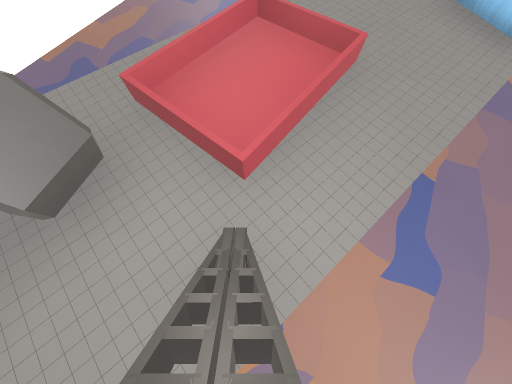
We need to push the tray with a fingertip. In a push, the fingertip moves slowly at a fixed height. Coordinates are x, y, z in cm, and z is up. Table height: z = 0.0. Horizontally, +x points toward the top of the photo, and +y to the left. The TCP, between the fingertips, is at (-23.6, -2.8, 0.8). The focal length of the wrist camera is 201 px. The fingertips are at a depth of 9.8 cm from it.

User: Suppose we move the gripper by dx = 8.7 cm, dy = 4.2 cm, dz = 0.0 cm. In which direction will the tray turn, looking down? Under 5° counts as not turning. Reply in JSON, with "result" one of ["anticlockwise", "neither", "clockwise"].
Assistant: {"result": "clockwise"}
